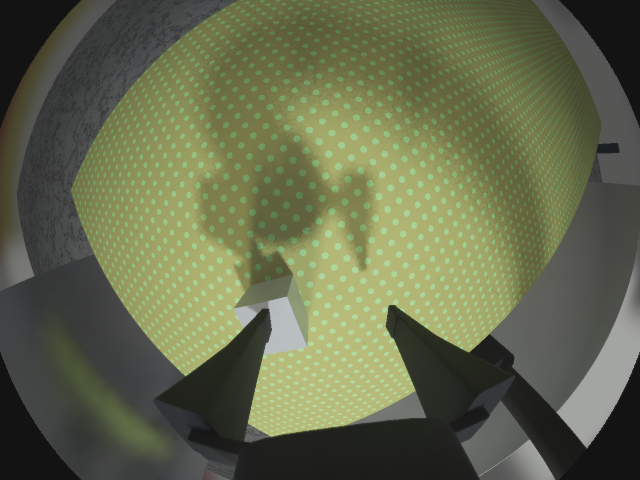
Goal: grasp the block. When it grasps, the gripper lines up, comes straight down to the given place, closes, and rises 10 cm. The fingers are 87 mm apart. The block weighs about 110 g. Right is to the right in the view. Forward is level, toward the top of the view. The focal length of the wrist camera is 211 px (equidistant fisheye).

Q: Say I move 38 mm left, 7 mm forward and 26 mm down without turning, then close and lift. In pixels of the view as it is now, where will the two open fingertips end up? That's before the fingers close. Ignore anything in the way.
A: (234, 294) and (335, 296)

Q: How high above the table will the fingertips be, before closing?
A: 34 mm

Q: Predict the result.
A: It's held firmly, and lifts cleanly.

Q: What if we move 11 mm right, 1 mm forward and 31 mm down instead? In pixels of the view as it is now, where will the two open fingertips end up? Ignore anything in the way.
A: (289, 299) and (387, 296)

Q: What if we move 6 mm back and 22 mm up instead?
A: (266, 343) and (394, 338)

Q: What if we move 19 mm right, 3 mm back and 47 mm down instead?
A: (300, 296) and (390, 292)

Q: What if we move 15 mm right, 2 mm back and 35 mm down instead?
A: (295, 301) and (390, 297)
